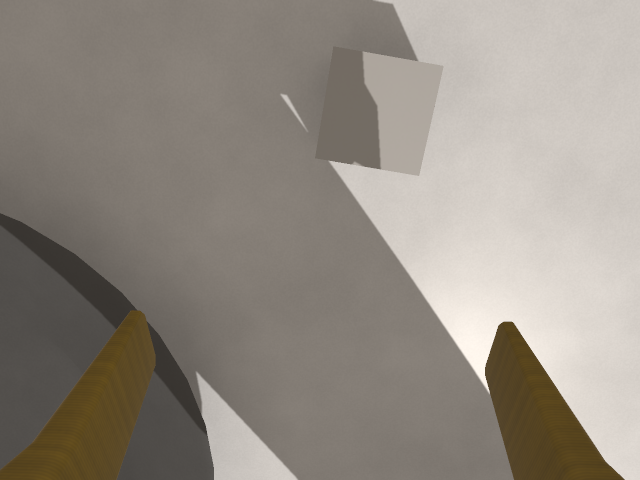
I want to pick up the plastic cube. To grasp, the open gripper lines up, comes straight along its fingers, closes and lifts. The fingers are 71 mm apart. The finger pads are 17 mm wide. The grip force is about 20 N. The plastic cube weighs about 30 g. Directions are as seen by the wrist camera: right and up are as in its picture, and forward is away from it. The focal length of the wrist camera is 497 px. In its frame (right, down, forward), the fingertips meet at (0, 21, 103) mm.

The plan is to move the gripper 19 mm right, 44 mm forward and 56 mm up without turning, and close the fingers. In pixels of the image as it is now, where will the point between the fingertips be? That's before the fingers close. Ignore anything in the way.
(383, 121)

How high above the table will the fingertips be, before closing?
31 mm

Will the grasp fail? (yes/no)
no

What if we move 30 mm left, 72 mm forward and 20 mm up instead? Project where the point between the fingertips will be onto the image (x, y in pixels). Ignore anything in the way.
(234, 243)

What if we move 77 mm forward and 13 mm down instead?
(320, 333)

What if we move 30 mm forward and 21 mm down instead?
(320, 397)

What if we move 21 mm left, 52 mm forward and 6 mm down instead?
(251, 327)

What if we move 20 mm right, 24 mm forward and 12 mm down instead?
(396, 368)

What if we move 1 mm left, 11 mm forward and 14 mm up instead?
(316, 270)
